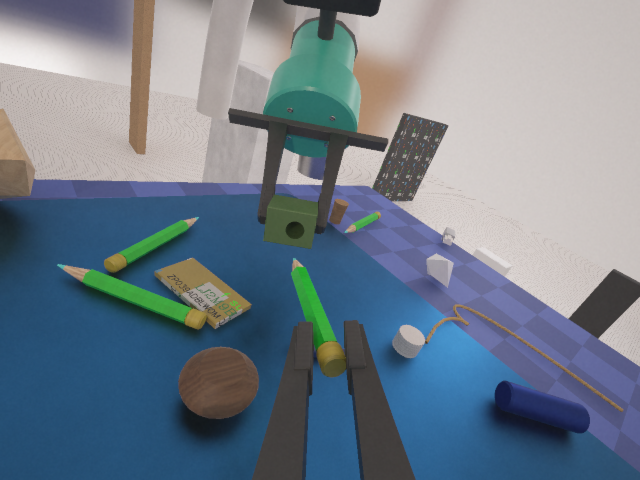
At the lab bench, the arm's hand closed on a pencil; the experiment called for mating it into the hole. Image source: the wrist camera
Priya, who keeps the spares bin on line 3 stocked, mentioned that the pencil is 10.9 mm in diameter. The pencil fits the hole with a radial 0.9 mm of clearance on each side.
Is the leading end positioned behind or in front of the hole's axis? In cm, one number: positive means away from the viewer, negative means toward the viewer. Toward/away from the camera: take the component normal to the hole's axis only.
1.54

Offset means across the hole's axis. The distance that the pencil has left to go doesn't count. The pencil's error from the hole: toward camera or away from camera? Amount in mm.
Away from camera, 15.4 mm.

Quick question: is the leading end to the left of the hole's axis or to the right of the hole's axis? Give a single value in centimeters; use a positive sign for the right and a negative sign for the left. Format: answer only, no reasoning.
0.31

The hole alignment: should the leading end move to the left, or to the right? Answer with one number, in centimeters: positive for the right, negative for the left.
-0.31

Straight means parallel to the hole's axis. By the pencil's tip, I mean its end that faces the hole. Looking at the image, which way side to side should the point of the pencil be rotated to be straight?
Right

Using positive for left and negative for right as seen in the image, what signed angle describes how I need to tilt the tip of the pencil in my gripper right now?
-13°

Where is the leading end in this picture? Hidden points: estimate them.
[294, 258]

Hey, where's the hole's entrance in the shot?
[294, 230]

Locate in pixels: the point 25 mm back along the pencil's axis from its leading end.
[300, 276]

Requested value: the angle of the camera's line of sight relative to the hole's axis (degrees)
20

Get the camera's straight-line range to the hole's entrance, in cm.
22.4 cm

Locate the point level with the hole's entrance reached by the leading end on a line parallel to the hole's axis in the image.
[295, 251]

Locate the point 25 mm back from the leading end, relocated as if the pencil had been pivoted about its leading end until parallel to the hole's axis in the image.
[290, 276]
